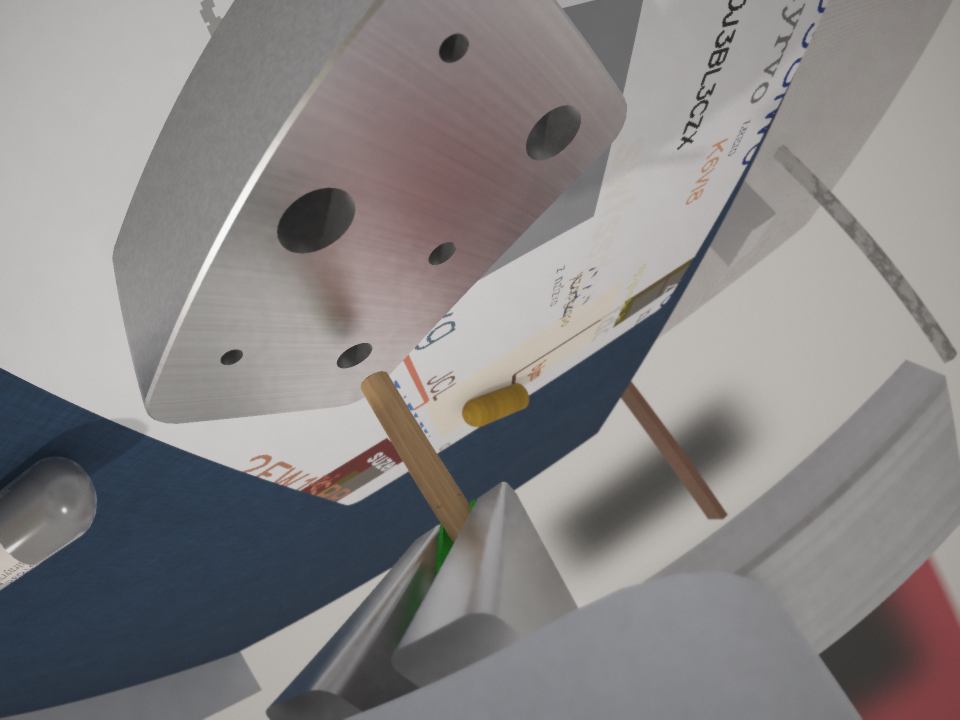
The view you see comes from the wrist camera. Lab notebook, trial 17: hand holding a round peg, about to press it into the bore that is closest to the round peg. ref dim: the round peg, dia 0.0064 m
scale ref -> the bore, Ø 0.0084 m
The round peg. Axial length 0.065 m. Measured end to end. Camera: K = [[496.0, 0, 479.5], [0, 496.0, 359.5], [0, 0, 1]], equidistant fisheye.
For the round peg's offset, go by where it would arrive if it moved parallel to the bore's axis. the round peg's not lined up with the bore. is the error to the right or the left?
to the right
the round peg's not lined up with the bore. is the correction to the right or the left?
to the left
